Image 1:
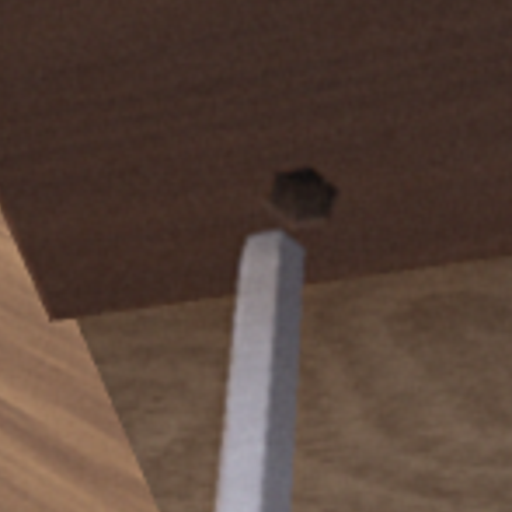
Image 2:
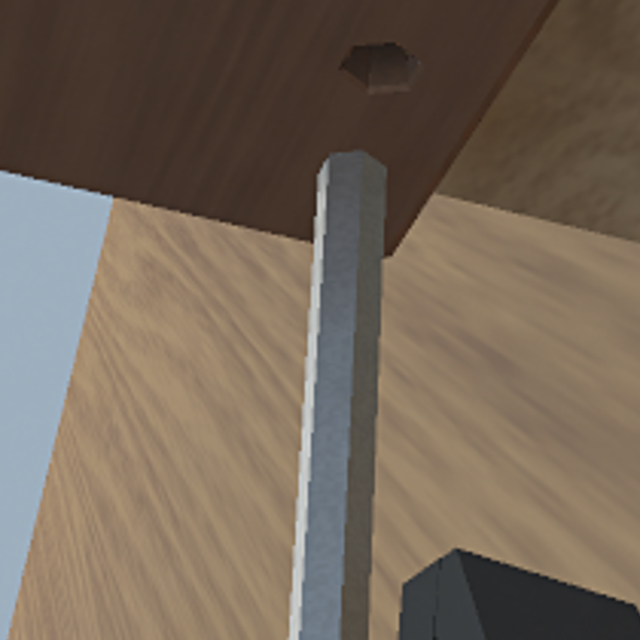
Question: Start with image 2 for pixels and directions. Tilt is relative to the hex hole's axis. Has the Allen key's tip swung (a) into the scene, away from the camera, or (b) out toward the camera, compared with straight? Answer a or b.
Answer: a

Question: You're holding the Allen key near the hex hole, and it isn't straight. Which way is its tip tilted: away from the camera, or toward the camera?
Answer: away

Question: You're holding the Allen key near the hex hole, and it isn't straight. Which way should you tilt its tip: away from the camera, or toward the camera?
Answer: toward

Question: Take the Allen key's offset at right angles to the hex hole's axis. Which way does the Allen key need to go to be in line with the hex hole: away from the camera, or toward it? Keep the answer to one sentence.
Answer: It needs to go toward the camera.

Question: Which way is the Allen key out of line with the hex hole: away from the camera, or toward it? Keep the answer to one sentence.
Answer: It is out of line away from the camera.

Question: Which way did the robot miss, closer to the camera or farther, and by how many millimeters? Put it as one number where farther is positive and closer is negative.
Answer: +0.7 mm

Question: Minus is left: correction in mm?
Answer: 1.3 mm

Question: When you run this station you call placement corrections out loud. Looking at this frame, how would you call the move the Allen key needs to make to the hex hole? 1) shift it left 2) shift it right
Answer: 2
